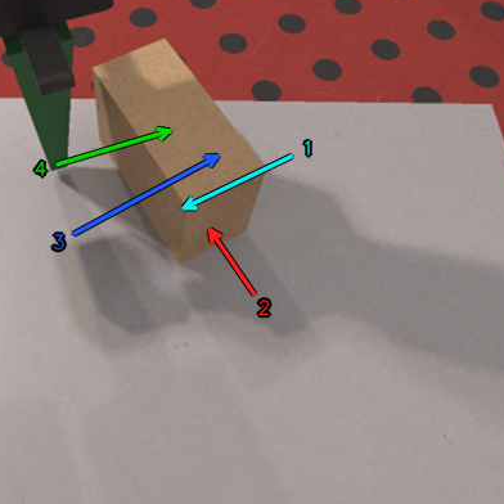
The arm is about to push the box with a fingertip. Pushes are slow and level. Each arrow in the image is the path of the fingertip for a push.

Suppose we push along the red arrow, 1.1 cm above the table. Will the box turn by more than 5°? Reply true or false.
false
